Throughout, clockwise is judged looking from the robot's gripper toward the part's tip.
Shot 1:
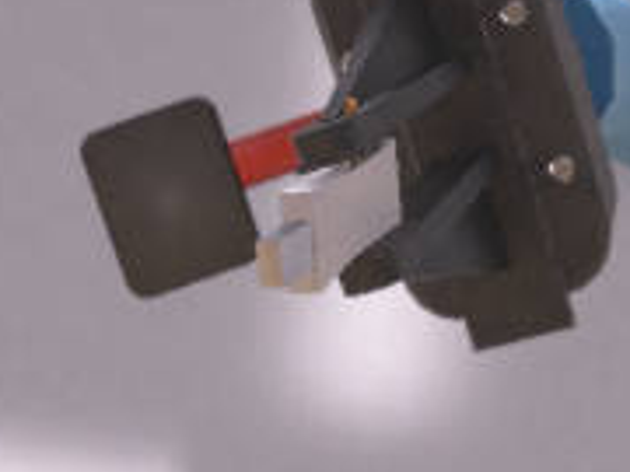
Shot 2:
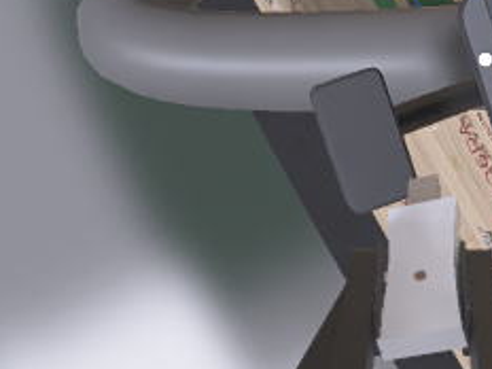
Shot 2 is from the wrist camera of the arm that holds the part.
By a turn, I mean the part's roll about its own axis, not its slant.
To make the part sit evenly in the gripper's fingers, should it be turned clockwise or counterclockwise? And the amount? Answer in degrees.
13.8 degrees clockwise

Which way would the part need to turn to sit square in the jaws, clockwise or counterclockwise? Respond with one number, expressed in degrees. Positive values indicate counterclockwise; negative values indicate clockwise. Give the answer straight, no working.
-13.8
